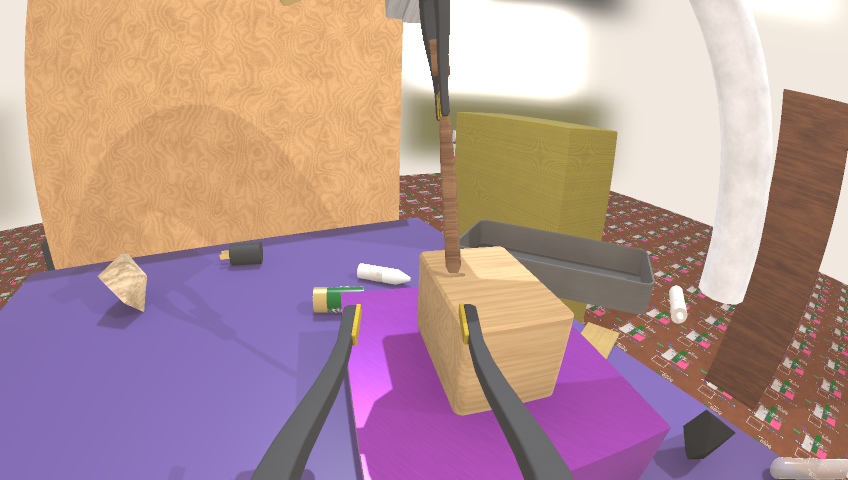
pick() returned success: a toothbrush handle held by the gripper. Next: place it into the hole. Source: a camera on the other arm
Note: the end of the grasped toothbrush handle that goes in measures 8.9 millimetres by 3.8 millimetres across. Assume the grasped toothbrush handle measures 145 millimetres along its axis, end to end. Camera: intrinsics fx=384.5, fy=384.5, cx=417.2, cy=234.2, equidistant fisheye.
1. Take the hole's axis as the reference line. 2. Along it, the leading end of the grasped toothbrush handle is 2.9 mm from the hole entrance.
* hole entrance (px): x=456, y=275
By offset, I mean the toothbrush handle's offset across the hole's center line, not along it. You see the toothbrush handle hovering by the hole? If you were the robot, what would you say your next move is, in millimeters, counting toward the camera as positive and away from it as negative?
-3.3 mm
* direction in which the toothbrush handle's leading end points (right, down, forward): [0.05, 1.00, 0.00]
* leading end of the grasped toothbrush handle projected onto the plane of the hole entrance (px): x=453, y=277
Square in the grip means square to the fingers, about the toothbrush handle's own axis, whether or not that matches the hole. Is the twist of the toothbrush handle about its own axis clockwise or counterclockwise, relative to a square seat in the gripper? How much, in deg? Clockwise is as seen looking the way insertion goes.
Unclear from this view: probably between 28 deg clockwise and 2 deg counterclockwise. I'd look again from closer, or from another side.
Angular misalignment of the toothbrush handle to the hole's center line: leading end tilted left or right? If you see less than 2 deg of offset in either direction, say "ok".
right
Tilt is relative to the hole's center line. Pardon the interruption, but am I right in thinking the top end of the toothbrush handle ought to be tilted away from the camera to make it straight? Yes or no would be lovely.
No
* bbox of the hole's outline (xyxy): [448, 272, 465, 277]
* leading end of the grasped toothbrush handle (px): x=453, y=272
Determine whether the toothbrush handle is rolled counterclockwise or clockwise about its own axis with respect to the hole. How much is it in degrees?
Hard to tell from this view: probably between 35 deg clockwise and 4 deg clockwise. A closer look or another angle would help.
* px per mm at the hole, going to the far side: 0.8
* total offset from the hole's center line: 3.9 mm
